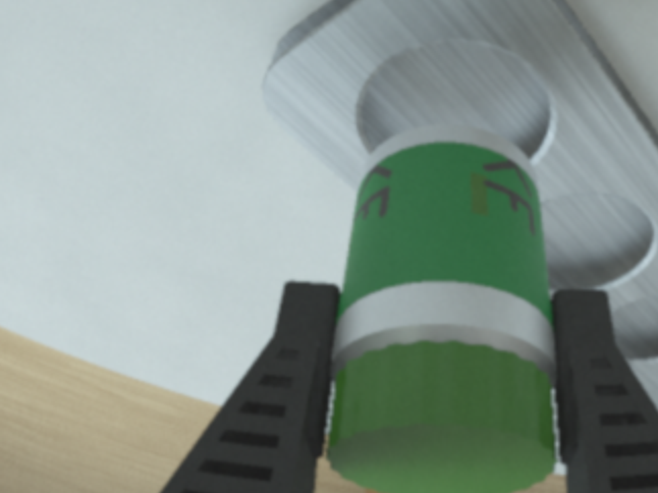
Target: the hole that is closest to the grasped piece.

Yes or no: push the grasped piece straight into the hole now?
Yes. It's lined up and straight, so slide it straight in.
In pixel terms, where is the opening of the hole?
[455, 123]
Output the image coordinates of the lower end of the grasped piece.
[448, 184]
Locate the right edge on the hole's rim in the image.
[550, 126]
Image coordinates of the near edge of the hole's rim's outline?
[458, 44]
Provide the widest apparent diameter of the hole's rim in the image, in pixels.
189
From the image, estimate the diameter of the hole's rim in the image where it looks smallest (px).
145
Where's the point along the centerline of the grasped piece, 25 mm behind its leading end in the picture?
[445, 291]
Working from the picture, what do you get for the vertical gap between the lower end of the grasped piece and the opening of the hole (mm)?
18.1
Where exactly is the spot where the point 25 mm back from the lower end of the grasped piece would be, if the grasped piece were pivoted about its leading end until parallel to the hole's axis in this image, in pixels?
[445, 291]
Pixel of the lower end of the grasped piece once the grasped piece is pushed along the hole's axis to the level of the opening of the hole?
[450, 123]
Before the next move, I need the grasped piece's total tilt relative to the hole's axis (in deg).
0
